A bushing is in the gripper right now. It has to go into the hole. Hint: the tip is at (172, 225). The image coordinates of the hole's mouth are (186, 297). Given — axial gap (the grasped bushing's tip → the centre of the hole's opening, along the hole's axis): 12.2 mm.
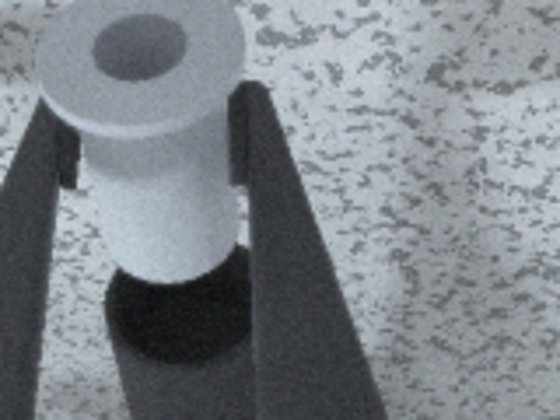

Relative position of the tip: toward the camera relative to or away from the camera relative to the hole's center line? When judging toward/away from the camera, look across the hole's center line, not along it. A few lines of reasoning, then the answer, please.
Tip at (172, 225), hole at (186, 297)
Gap along the axis ≈ 12.2 mm
Pushed straight in, it lands at (182, 280)
Its miss has a component of 17.2 px away from the camera
Scale that way ≈ 6.11 px/mm
Offset = 17.2 / 6.11 = 2.8 mm
So: away

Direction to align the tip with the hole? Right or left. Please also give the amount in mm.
right, 0.2 mm

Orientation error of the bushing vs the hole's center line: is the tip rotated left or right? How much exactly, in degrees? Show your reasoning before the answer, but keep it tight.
Tip at (172, 225)
30 mm back along its center line: (142, 63)
If it were straight, that would be at (142, 63)
The difference has a component of 0.4 px right
At about 8.63 px/mm, that's 0.4 / 8.63 = 0.0 mm
Its rear end leans asin(0.0 / 30) = 0° that way
So: 0°
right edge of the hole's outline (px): (259, 283)
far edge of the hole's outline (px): (175, 238)
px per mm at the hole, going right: 7.4
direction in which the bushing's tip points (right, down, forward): [0.11, 0.76, 0.64]
